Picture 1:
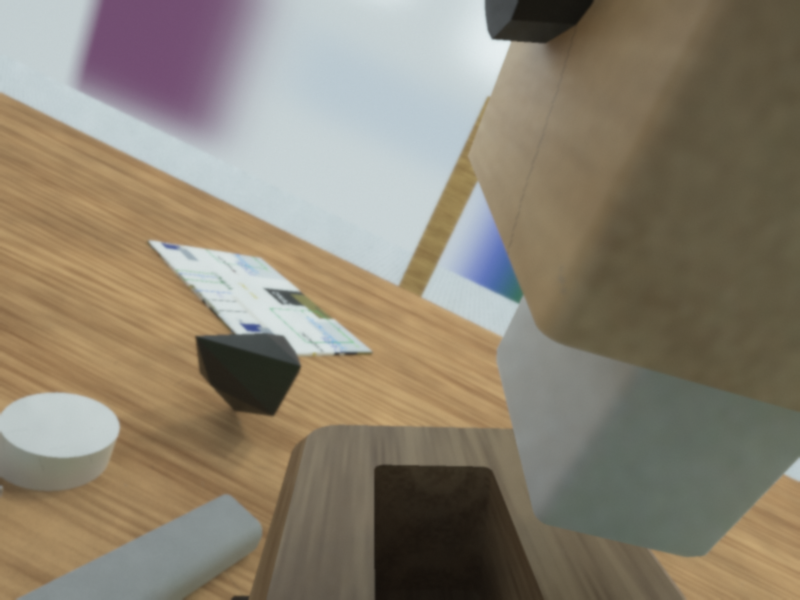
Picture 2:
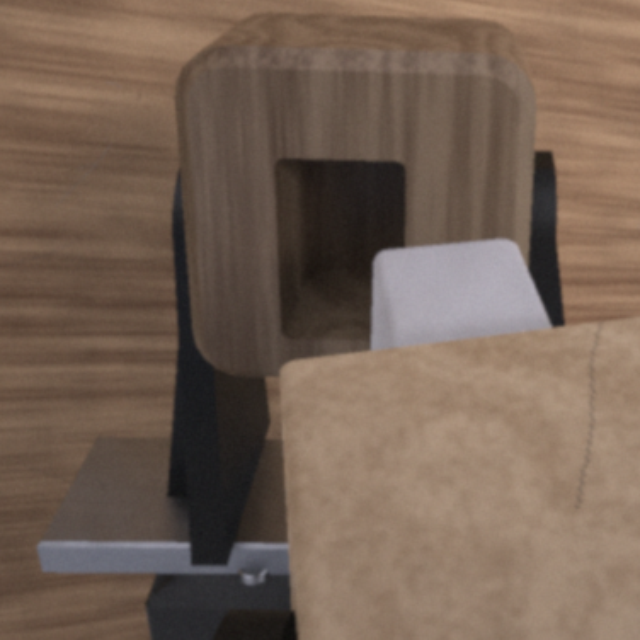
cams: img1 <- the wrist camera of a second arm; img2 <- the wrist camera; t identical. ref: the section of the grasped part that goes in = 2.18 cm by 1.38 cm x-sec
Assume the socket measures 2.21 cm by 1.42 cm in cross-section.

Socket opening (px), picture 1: (445, 526)
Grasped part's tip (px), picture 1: (578, 440)
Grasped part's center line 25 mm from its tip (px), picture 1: (746, 184)
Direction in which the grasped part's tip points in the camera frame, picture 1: [-0.30, 0.83, 0.47]
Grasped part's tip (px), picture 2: (438, 322)
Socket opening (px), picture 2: (341, 253)
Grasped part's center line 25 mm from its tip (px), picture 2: (502, 551)
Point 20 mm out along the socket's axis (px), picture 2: (310, 350)
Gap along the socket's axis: 1.09 cm
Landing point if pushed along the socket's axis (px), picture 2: (441, 273)
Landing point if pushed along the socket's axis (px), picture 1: (562, 542)
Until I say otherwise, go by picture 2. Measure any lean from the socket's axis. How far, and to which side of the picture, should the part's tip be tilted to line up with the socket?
16.3° to the right
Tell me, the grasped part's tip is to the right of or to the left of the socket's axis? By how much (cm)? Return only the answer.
Right, 1.14 cm
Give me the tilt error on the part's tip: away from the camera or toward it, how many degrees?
Toward the camera, 13.4°
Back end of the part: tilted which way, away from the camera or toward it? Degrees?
Away from the camera, 13.4°
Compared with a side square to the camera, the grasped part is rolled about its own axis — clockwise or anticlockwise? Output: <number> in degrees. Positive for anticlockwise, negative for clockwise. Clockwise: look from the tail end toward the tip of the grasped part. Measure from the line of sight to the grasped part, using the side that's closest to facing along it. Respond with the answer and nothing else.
-14.7
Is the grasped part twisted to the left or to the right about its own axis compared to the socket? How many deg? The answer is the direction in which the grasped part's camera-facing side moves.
Right, 1.3 degrees
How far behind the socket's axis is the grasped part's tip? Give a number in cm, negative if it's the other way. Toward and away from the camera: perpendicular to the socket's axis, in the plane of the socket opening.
+0.03
